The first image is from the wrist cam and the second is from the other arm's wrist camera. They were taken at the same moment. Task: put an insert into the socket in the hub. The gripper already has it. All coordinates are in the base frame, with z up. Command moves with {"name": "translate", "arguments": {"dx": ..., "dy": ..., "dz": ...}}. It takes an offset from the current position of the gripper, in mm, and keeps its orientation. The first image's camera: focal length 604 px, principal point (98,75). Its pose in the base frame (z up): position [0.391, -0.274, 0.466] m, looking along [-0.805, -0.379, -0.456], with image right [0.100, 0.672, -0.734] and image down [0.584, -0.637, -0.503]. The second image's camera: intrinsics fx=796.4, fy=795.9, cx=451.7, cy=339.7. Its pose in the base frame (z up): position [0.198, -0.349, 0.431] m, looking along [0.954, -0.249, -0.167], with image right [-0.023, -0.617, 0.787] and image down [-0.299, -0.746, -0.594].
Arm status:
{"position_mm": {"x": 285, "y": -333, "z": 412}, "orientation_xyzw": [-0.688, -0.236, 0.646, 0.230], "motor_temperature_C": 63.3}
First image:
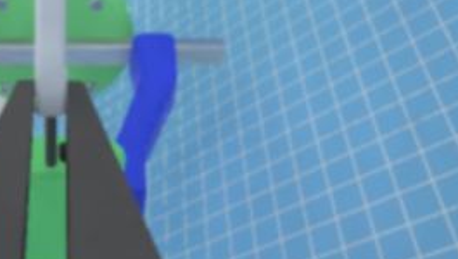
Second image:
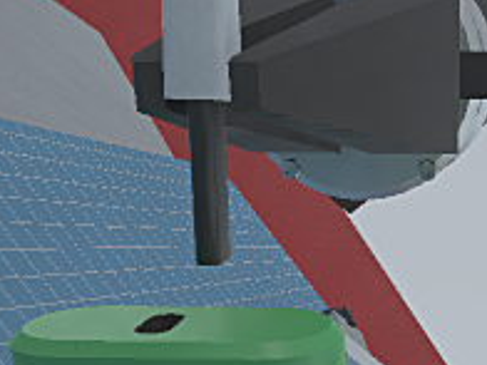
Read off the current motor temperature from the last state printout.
63.3 C
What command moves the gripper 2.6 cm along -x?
{"name": "translate", "arguments": {"dx": -26, "dy": 0, "dz": 0}}
